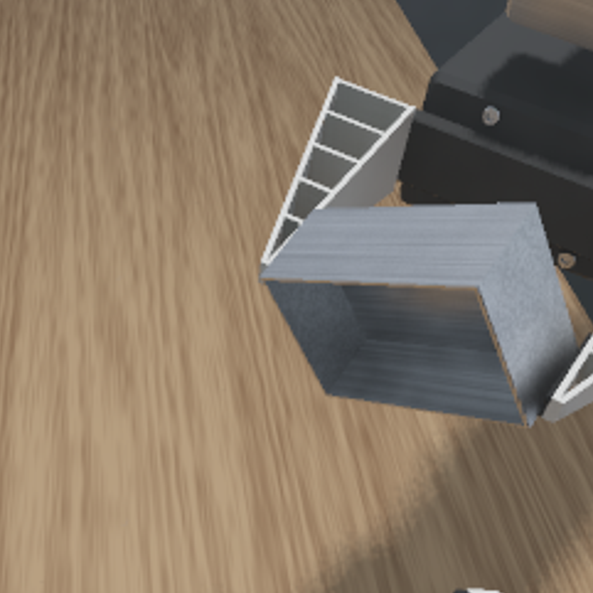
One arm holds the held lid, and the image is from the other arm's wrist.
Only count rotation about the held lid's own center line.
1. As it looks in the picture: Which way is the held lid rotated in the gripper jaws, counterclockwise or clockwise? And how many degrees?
Counterclockwise, 29°
